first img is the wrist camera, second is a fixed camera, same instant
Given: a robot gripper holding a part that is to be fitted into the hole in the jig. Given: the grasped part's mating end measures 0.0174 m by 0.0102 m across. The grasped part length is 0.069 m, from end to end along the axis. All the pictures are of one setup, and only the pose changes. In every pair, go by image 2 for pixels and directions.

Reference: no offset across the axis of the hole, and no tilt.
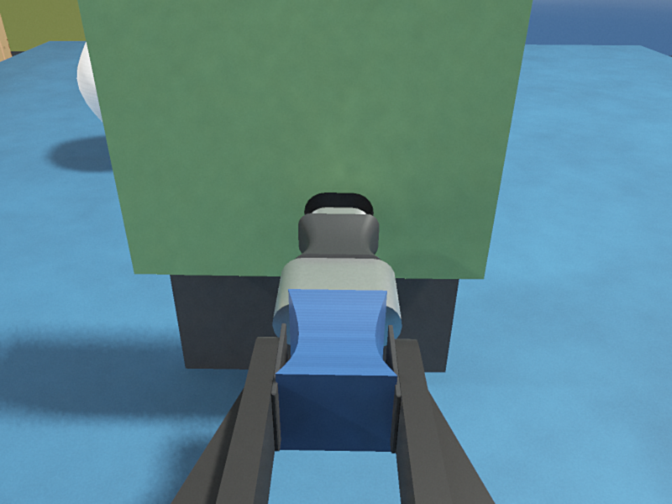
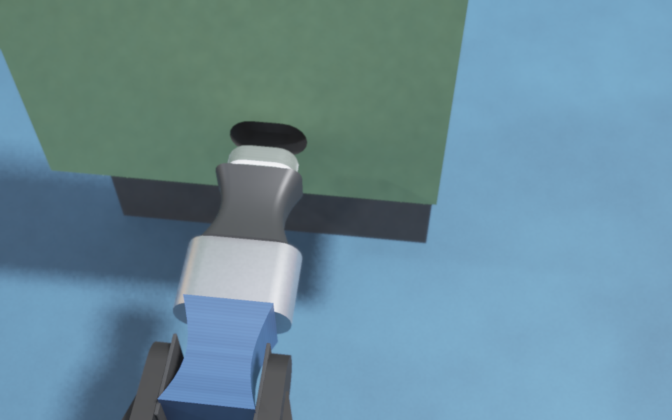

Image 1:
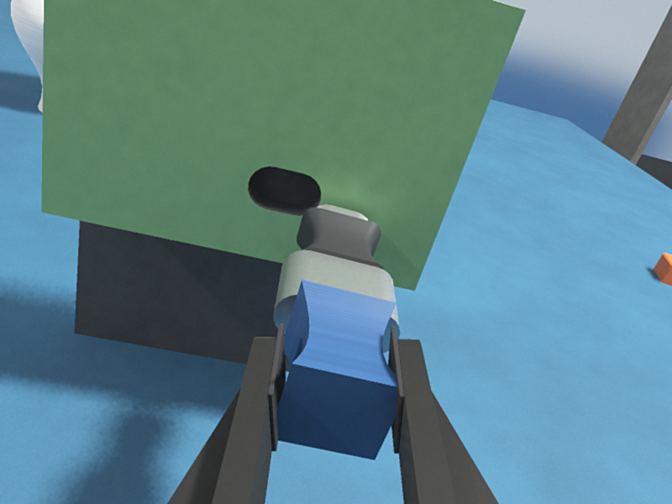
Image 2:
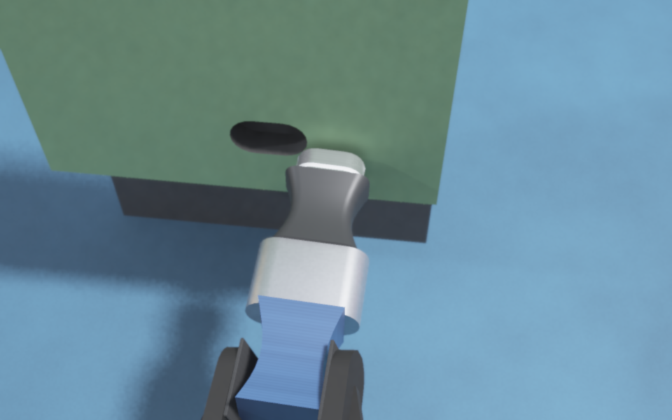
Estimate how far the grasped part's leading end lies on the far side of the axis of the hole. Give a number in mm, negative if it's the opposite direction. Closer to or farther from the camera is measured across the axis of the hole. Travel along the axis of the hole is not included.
2.6
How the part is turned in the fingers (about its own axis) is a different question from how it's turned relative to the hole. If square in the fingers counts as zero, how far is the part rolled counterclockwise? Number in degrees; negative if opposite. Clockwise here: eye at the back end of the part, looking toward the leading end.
-15
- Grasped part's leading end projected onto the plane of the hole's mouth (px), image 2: (332, 156)

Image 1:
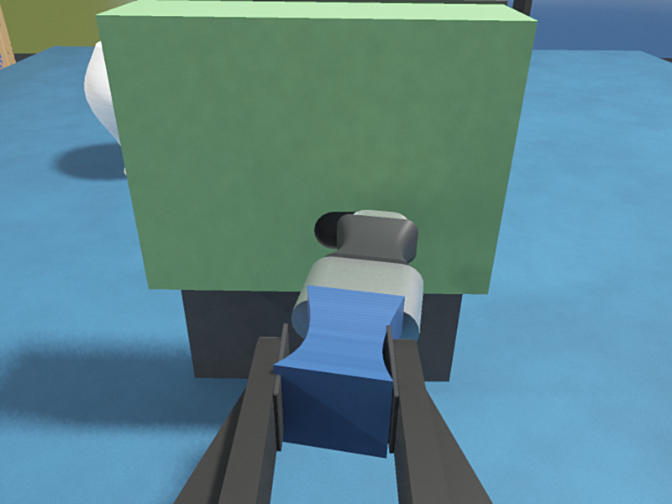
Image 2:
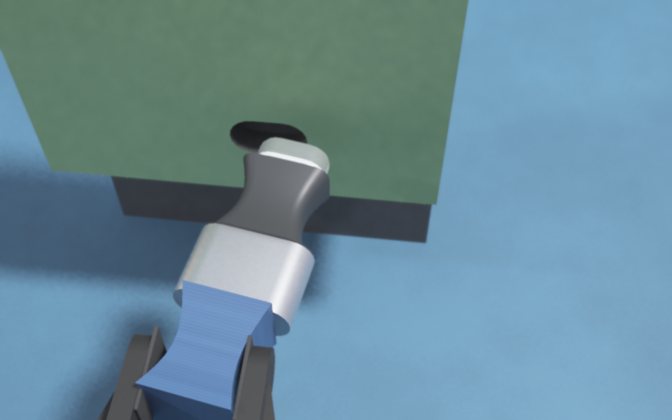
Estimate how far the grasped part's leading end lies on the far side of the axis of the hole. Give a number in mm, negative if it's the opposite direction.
-7.8
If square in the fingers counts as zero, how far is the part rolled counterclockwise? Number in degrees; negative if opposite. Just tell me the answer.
0
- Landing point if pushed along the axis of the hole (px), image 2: (301, 124)

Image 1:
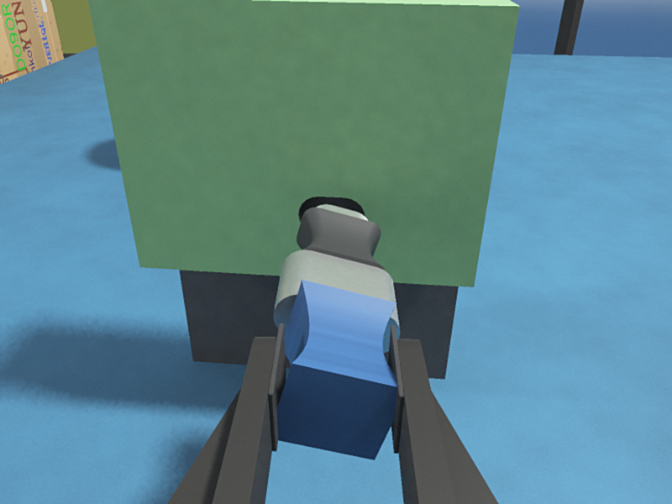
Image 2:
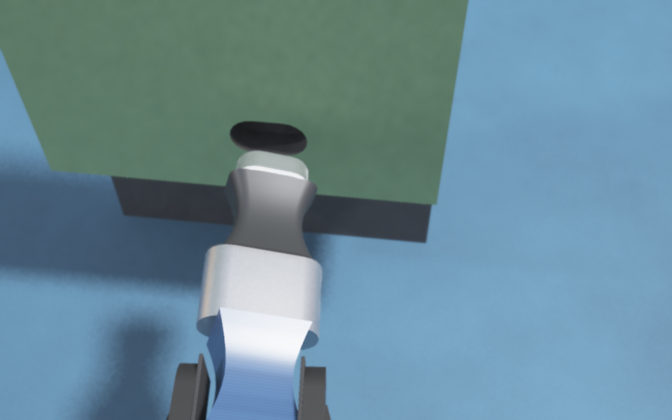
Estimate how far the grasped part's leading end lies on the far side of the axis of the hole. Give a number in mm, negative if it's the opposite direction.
-4.1
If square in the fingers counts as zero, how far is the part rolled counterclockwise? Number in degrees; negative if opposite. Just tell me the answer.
-15
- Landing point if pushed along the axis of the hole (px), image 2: (279, 130)
